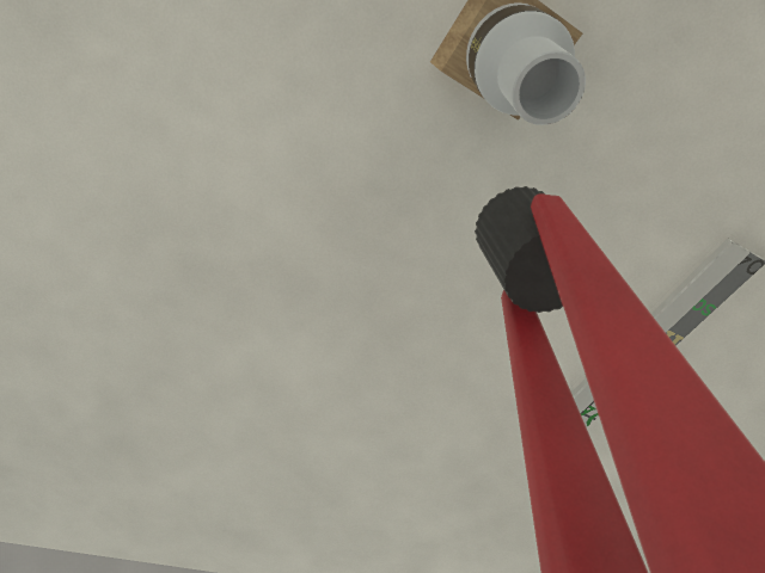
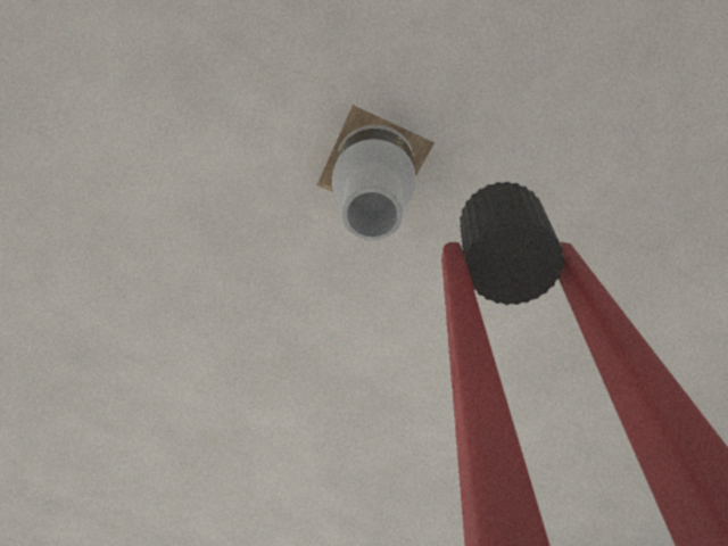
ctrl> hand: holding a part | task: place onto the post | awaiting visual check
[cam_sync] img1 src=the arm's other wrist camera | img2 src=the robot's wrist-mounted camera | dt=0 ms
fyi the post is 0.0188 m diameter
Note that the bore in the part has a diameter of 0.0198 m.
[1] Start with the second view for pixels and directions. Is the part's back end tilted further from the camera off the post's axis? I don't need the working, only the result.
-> no

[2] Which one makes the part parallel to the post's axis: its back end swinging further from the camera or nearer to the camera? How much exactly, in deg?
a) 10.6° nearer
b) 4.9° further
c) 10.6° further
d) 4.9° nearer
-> b

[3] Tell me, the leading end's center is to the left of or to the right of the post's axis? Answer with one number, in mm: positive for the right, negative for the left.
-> 37.7

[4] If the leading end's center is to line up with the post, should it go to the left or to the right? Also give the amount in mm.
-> left, 37.7 mm

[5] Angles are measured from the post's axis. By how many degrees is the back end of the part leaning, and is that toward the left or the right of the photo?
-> 3.2°, toward the left.
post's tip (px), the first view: [549, 89]
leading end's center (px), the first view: [515, 225]
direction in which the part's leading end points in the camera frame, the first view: [-0.13, -0.52, 0.85]
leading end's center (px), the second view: [501, 220]
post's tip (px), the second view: [372, 215]
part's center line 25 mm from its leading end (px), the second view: [512, 261]
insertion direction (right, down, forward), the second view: [0.04, -0.57, 0.82]
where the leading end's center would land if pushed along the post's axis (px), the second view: [499, 215]
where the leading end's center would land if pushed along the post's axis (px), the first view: [513, 220]
